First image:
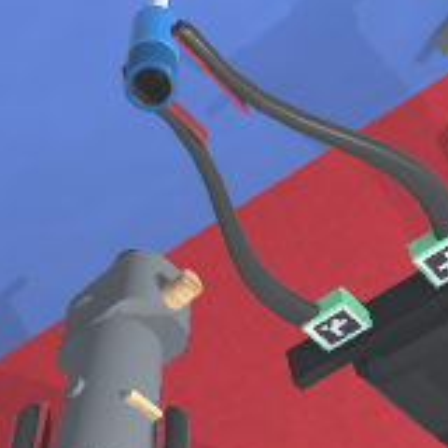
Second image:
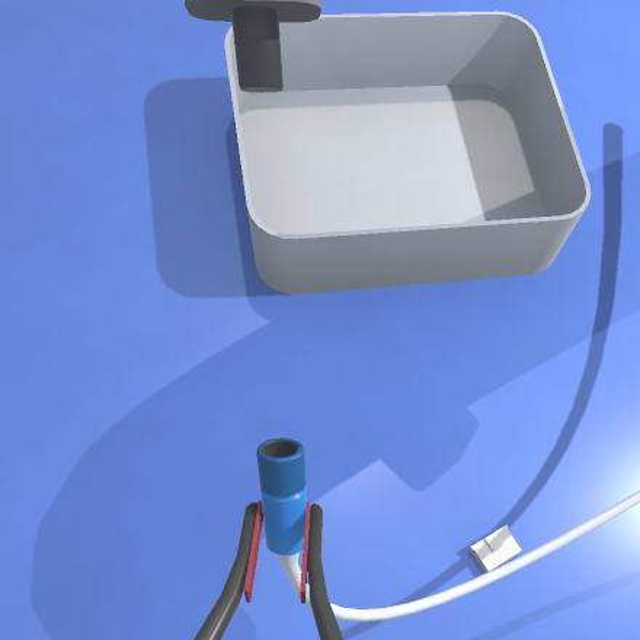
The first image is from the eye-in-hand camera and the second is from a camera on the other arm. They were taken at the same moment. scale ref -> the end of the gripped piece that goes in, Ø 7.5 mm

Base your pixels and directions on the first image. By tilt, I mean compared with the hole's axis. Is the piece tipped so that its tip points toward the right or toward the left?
Its tip points toward the right.
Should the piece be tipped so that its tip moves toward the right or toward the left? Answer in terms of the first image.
Its tip should move toward the left.
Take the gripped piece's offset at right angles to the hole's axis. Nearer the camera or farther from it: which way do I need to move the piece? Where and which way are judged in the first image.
Farther from it.
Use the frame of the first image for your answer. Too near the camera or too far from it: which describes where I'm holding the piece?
Too near the camera.
